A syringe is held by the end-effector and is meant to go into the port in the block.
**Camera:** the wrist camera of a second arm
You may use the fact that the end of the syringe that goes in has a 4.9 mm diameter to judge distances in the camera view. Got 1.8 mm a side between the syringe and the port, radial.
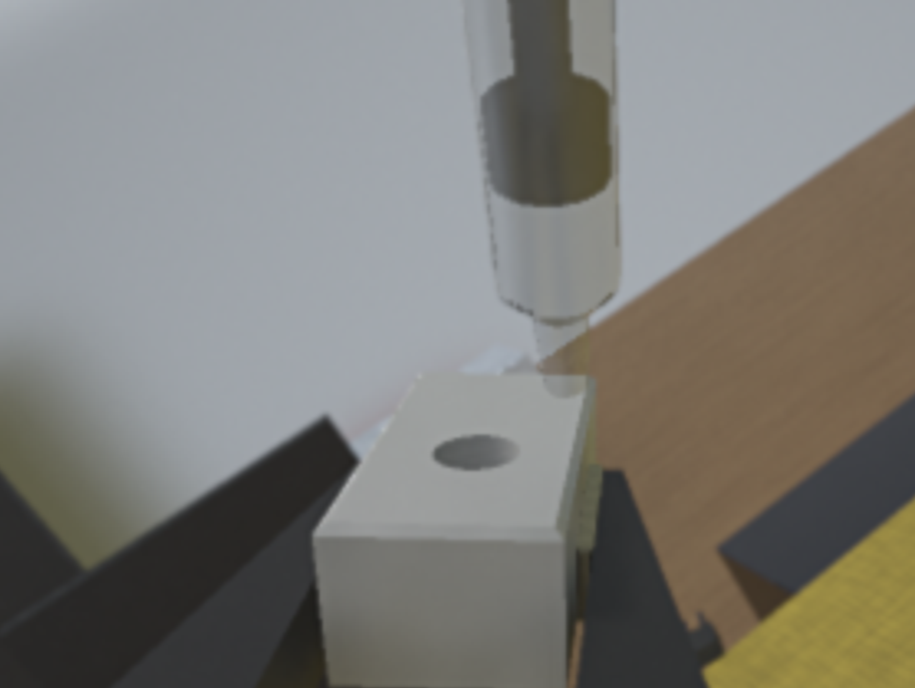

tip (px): [565, 383]
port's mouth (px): [476, 451]
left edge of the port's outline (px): [432, 453]
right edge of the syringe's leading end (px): [587, 381]
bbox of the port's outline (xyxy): [432, 435, 520, 470]
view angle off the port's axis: 66 degrees
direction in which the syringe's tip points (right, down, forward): [0.00, 0.73, 0.68]
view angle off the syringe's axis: 48 degrees
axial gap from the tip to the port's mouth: 10 mm
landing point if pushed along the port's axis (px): [566, 484]
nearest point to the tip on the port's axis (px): [472, 355]
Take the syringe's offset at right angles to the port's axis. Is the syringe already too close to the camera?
Yes
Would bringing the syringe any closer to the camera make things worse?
Yes
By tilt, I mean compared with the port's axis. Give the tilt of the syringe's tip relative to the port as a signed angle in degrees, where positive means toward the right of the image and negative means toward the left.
+3°
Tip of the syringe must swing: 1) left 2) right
1
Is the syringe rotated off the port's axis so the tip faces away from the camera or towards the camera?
away
